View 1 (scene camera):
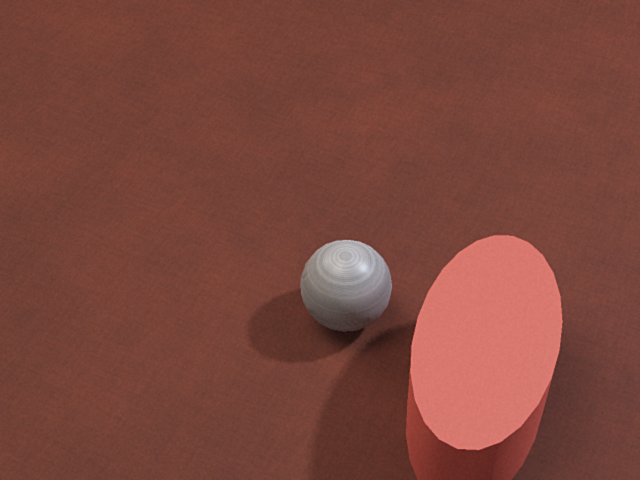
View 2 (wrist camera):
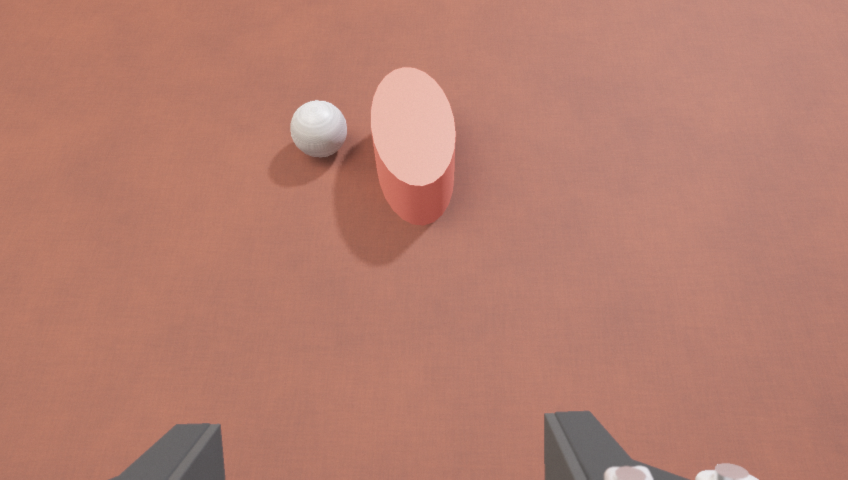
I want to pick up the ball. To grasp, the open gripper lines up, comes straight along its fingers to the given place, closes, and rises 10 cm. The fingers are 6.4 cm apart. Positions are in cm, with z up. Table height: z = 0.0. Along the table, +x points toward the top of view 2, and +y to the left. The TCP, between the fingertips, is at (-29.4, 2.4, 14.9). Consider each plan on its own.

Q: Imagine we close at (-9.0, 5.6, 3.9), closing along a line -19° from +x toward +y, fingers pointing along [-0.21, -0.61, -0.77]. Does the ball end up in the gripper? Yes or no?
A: No

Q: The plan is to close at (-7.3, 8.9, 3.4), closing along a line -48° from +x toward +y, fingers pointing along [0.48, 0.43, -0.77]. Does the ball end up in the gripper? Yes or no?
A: No

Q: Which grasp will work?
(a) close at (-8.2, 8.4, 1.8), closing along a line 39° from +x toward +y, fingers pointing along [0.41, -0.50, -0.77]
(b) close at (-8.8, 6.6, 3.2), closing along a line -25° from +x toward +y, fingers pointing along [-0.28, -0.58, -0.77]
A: (a)

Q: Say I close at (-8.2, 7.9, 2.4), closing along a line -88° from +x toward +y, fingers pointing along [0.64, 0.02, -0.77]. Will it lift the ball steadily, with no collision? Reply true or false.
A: false
